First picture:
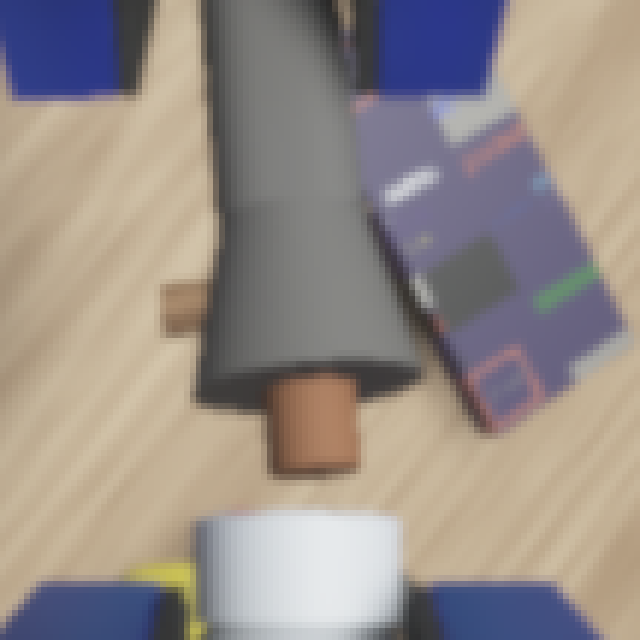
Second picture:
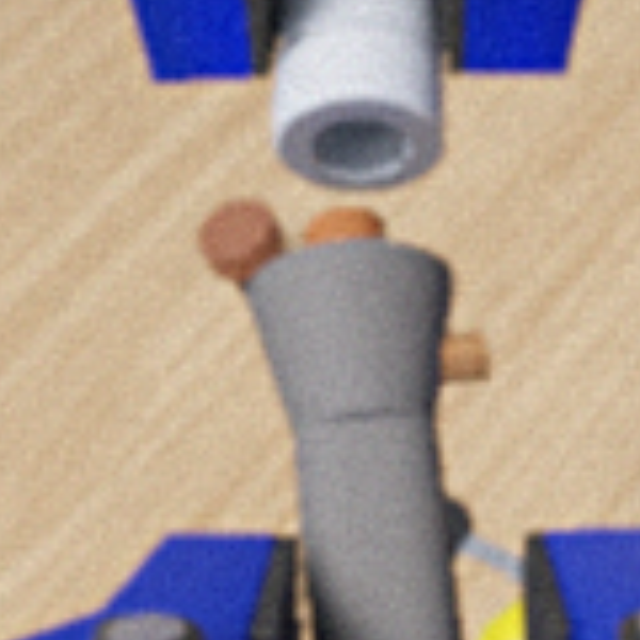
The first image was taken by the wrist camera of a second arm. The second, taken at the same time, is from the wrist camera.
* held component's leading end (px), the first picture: (315, 473)
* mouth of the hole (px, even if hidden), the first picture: (296, 519)
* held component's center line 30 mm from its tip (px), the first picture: (280, 112)
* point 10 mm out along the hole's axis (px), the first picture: (296, 382)
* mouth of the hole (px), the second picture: (359, 148)
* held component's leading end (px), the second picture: (345, 226)
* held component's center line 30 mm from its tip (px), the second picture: (377, 550)
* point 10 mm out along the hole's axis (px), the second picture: (358, 246)
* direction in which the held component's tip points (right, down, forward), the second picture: [-0.11, -0.91, 0.39]
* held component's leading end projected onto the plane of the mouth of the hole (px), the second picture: (345, 188)
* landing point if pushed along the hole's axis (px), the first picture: (316, 526)
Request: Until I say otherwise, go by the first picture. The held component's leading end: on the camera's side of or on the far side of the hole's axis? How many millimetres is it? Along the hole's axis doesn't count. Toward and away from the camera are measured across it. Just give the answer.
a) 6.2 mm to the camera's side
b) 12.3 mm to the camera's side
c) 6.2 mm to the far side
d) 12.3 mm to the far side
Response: c
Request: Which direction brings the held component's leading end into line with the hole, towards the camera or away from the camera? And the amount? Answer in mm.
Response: towards, 6.2 mm
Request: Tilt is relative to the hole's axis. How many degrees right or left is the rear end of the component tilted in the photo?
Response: 5.4° left.
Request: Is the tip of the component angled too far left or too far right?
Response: Too far right
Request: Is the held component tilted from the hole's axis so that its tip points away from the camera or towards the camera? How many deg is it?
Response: towards, 2.0°
